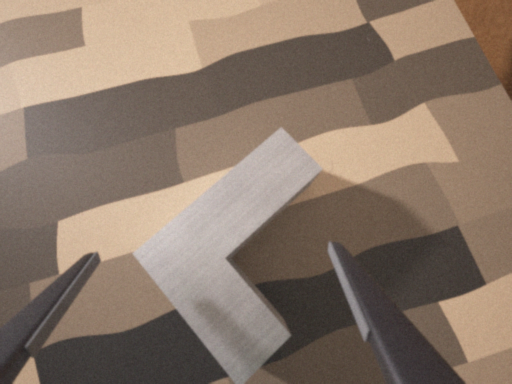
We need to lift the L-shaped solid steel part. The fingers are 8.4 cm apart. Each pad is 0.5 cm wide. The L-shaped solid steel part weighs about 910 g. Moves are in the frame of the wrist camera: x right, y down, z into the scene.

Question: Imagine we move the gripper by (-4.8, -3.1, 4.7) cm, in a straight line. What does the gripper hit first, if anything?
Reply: The L-shaped solid steel part

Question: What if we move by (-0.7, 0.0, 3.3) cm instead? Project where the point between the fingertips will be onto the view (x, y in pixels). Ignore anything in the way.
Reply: (209, 236)

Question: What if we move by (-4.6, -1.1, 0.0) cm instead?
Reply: (88, 221)

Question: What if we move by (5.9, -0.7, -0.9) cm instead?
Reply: (386, 235)

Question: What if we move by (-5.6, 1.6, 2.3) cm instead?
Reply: (97, 276)
